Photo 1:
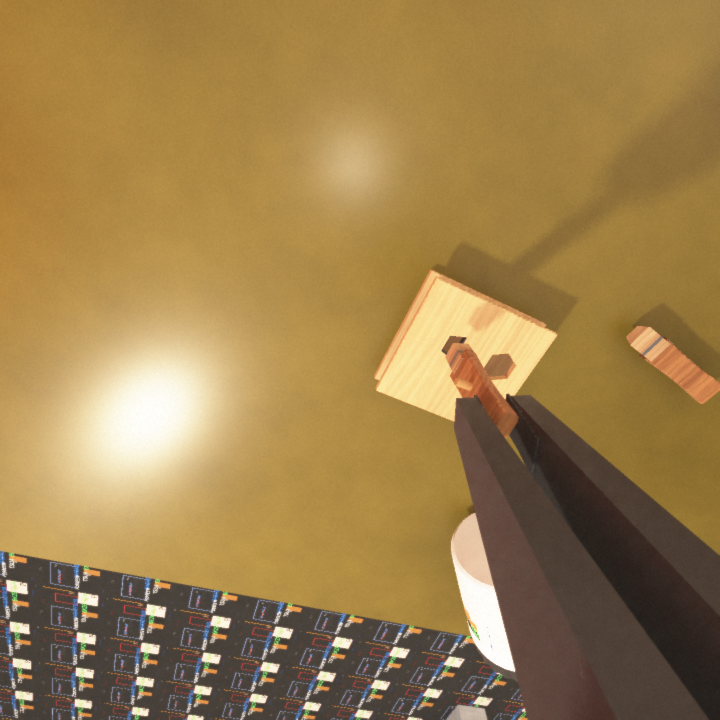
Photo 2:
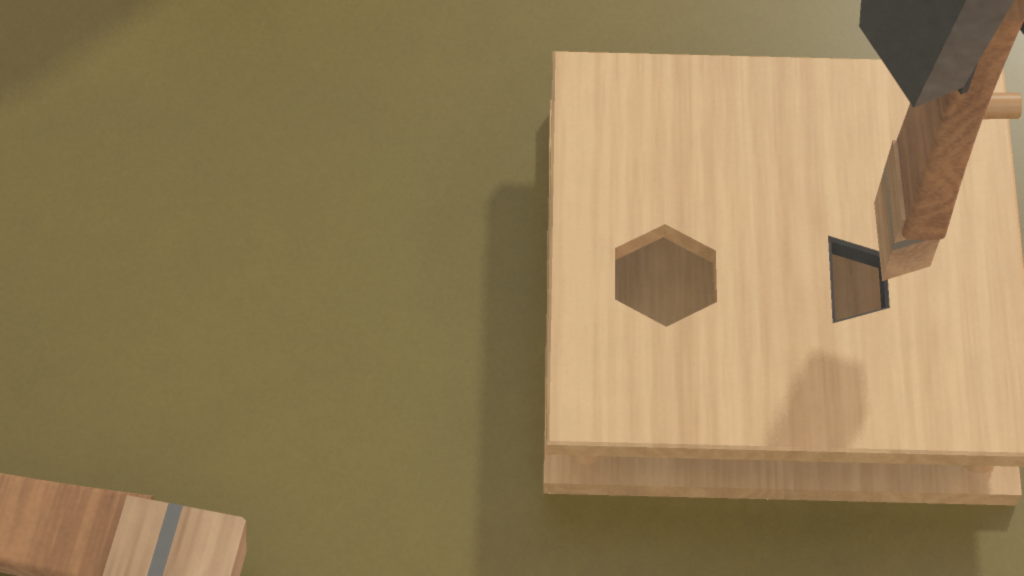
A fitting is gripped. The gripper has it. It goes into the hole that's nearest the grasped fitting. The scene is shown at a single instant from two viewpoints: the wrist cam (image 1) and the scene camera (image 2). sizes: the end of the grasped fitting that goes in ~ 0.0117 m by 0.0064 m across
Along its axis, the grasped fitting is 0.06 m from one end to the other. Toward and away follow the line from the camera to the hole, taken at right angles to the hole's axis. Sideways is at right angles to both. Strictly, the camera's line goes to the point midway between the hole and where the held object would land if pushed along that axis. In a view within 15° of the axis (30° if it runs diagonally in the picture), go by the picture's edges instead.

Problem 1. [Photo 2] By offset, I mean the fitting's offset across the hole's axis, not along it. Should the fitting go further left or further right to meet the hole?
left

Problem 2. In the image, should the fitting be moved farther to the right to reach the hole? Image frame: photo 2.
No

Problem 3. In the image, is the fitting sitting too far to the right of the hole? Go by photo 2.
Yes

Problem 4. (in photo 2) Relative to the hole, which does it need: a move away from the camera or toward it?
away

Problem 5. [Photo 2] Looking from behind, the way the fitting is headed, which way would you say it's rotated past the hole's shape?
Counterclockwise.

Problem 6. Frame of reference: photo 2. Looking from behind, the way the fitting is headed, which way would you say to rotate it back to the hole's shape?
Clockwise.
